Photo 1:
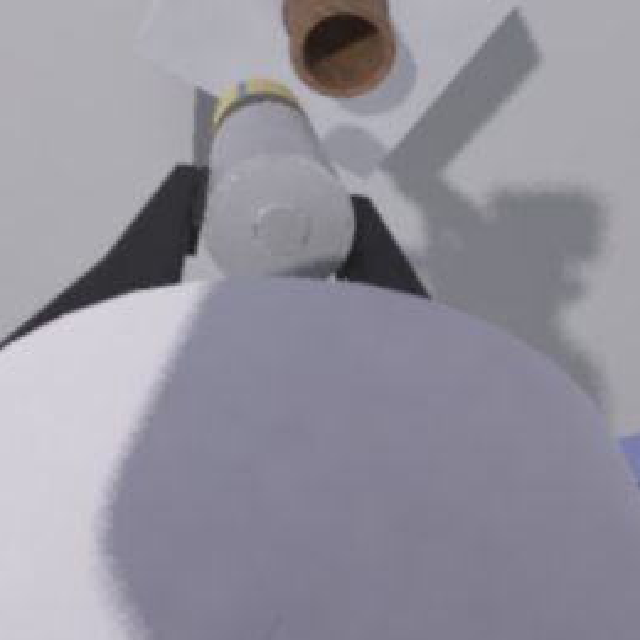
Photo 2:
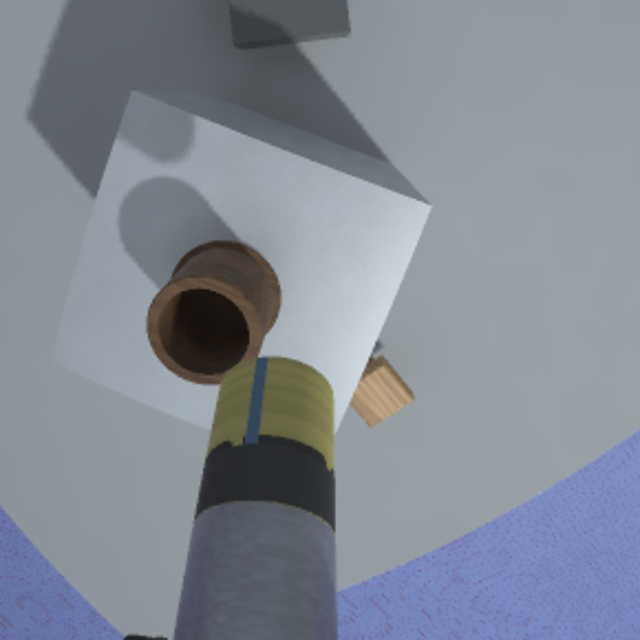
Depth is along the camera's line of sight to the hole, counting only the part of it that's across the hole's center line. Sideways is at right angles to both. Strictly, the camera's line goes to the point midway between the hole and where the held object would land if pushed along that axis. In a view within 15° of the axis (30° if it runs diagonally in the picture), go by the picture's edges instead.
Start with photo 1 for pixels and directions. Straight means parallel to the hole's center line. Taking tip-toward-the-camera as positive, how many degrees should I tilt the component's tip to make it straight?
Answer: 18 degrees

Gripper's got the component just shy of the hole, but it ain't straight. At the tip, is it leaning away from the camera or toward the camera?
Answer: Away

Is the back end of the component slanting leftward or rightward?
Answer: It slants rightward.

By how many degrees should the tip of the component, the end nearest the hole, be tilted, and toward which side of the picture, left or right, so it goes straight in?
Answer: 5° to the right

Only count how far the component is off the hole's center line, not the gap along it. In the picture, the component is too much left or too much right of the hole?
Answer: Too much left

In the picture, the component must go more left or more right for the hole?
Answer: More right

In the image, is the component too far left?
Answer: Yes

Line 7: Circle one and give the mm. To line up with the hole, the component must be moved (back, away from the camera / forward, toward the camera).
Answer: Back, away from the camera, 3.1 mm

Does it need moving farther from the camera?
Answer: Yes.
